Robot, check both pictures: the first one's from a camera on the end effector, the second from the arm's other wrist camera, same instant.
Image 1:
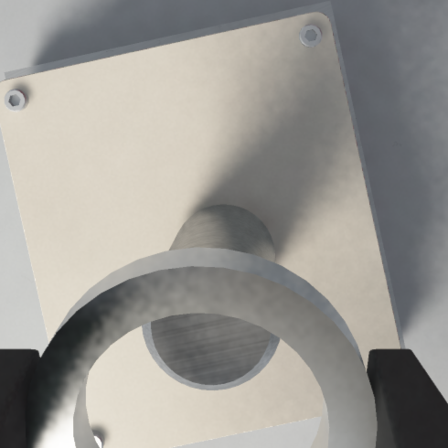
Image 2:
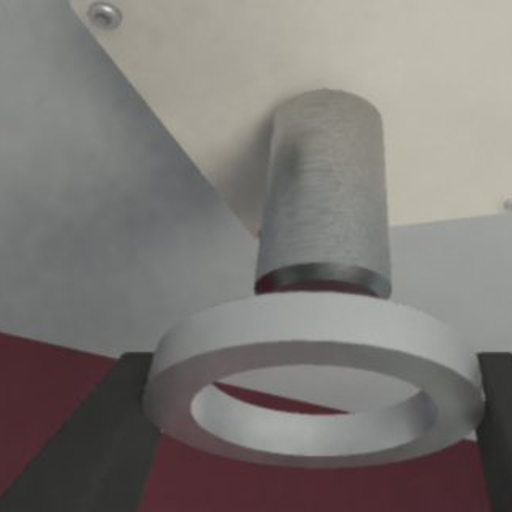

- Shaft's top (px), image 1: [210, 325]
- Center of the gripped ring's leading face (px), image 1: [204, 401]
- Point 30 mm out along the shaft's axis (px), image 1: [190, 435]
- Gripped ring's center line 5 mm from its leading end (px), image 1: [201, 426]
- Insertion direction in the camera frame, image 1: [0.01, -0.02, 1.00]
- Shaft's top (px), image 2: [323, 303]
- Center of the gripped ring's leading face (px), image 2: [318, 372]
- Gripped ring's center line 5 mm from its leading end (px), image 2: [316, 408]
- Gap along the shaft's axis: 12.7 mm
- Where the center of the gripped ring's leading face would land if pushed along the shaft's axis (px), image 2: [320, 290]
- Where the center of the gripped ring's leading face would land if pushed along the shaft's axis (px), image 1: [211, 359]
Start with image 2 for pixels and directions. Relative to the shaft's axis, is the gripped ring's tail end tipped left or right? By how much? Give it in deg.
1° left
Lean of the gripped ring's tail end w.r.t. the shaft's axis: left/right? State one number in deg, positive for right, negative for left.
-1
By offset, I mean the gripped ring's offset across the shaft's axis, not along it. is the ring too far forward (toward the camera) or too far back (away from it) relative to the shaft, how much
too far forward, 5.7 mm
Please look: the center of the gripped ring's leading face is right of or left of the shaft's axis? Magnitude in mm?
0.4 mm left
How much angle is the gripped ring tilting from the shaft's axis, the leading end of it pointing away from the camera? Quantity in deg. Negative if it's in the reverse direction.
8
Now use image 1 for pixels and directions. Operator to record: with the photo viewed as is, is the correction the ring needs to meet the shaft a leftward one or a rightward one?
Leftward
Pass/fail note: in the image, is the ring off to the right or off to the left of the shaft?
Off to the right
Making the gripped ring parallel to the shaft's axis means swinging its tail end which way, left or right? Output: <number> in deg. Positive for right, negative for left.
-2
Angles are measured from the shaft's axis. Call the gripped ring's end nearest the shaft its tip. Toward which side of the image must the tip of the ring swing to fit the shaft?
Right
